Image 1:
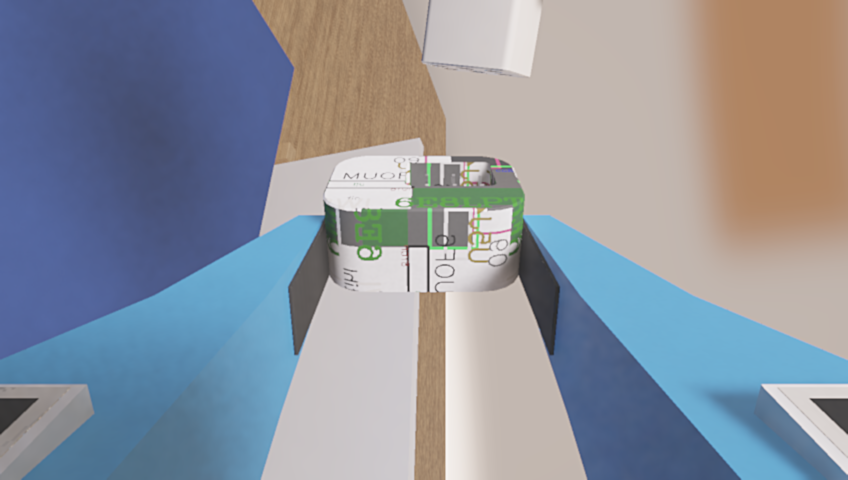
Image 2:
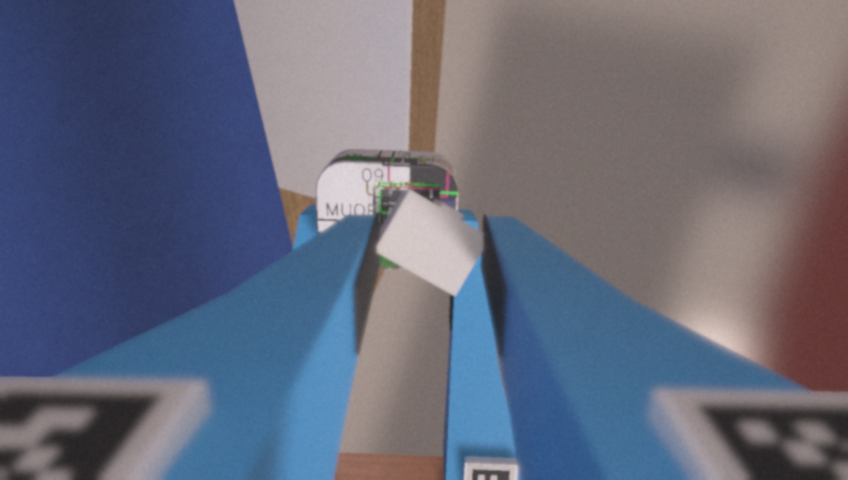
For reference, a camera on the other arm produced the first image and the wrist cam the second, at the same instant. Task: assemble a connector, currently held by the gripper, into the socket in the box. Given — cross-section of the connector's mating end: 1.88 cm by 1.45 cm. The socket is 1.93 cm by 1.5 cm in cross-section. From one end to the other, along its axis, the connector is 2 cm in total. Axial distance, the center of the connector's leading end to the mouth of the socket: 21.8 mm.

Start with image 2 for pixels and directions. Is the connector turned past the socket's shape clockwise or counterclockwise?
clockwise
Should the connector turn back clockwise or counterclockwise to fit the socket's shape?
counterclockwise
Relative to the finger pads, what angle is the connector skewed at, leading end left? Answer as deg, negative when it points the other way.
8
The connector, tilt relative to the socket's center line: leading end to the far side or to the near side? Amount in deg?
13° to the far side
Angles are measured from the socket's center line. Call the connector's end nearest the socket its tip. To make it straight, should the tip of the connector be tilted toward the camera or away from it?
The tip should be tilted 13° toward the camera.
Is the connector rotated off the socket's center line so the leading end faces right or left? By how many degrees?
6° left
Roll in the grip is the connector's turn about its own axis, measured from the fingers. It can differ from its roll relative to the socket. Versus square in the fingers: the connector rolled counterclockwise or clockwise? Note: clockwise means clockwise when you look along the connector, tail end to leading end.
clockwise
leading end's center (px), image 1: (476,70)
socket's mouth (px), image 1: (449,173)
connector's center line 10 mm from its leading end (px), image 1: (483,18)
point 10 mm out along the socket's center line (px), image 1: (450,128)
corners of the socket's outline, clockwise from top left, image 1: (406,162), (489,162), (497,185), (404,185)
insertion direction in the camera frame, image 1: [0.00, 0.89, 0.45]
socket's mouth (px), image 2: (406,207)
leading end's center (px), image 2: (421,231)
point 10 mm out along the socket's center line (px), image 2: (404,218)
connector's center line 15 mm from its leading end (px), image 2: (429,240)
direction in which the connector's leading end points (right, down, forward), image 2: [-0.12, -0.14, 0.98]
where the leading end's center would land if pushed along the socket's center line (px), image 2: (423,206)
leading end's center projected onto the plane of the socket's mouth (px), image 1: (471,172)
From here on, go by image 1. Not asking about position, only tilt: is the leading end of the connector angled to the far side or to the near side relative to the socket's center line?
near side
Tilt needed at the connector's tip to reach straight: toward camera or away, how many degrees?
Away, 13°
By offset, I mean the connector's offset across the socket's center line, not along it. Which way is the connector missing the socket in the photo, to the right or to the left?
It's missing it to the right.
